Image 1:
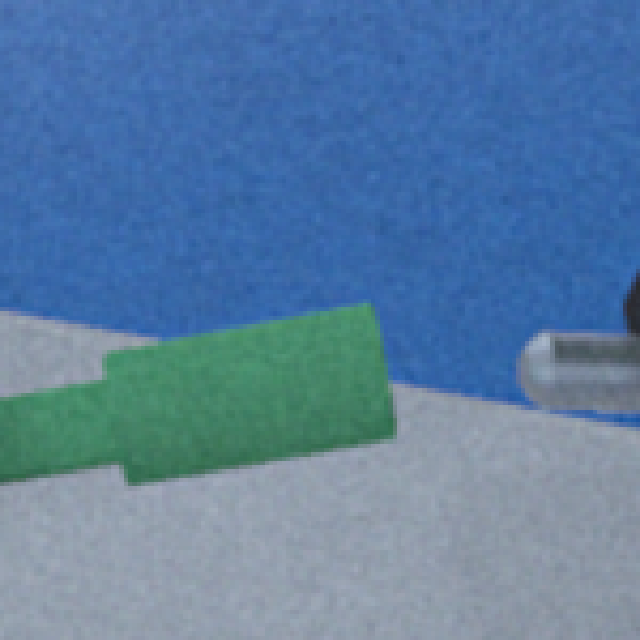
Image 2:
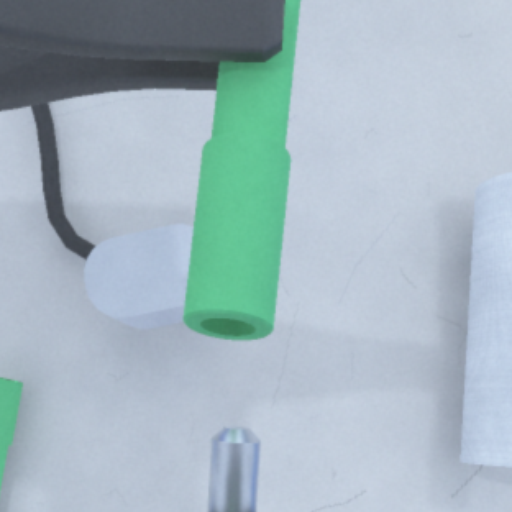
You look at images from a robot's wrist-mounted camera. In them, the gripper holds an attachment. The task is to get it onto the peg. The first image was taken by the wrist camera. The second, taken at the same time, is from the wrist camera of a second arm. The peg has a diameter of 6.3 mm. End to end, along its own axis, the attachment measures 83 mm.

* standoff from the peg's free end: 12.1 mm

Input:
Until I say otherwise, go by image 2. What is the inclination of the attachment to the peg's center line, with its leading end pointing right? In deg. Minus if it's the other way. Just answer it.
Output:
-3
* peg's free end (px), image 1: (524, 368)

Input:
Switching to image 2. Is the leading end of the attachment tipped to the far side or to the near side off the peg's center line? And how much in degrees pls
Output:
near side, 16°
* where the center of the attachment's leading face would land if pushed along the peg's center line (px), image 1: (530, 377)
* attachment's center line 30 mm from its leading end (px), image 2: (253, 92)
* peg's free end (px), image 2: (236, 427)

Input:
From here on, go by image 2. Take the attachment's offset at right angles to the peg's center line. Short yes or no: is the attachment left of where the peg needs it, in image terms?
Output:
Yes
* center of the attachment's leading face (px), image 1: (385, 370)
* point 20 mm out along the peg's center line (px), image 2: (246, 260)
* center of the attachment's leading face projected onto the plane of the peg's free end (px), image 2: (222, 427)
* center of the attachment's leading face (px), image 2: (228, 327)
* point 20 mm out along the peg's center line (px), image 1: (283, 358)

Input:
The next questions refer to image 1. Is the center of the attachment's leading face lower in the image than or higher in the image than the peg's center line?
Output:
lower

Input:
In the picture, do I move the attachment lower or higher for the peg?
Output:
Move it higher in the picture.

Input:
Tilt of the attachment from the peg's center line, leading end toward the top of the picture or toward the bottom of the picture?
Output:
up

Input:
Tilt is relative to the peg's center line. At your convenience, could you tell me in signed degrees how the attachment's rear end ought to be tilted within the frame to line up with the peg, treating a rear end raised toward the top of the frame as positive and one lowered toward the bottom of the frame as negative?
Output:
+13°
